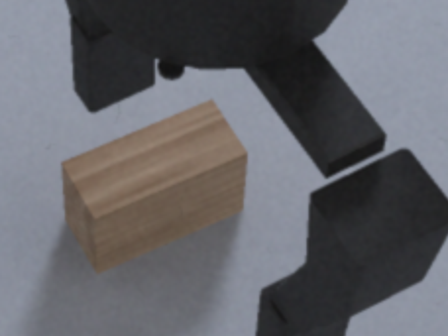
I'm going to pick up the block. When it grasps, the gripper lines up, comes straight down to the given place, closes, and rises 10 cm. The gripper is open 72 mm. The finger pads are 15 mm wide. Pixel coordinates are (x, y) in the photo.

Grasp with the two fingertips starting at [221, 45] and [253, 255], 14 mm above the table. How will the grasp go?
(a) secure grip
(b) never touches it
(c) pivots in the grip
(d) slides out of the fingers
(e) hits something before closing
d
